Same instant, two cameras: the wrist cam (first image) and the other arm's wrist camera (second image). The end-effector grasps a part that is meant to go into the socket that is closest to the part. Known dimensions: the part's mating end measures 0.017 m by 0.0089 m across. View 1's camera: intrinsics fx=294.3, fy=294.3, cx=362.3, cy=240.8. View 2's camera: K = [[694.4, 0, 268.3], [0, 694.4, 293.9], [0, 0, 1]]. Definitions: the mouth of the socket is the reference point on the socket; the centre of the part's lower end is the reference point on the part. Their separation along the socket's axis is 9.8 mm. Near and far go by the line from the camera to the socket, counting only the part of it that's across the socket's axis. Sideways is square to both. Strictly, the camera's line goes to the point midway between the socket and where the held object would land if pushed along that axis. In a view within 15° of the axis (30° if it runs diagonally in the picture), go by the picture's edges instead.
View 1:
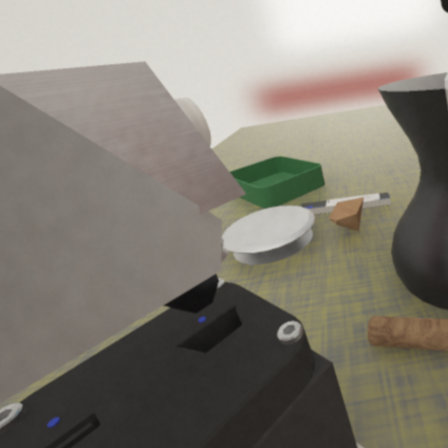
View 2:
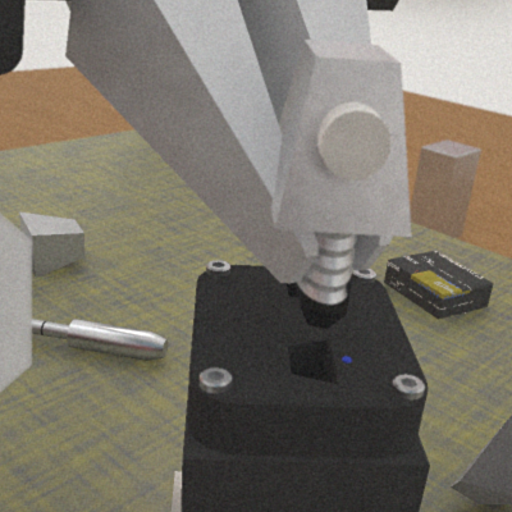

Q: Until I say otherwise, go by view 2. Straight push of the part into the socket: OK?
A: Yes. It's lined up and straight, so guide it straight in.
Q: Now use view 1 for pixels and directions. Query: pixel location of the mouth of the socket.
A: (215, 330)
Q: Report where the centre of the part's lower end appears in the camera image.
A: (201, 305)
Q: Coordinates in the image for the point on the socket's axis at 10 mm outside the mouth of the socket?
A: (201, 304)
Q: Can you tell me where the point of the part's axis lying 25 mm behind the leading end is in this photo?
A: (154, 222)
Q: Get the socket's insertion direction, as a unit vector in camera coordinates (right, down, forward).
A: [0.13, 0.84, 0.52]
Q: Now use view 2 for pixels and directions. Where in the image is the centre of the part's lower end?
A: (315, 319)
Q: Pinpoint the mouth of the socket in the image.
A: (310, 359)
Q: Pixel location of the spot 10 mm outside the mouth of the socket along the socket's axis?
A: (315, 319)
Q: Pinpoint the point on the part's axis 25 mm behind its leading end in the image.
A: (329, 207)
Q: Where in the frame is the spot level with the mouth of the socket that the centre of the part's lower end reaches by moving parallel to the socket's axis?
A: (310, 359)
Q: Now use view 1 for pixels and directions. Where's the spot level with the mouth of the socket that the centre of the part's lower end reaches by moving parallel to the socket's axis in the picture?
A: (215, 330)
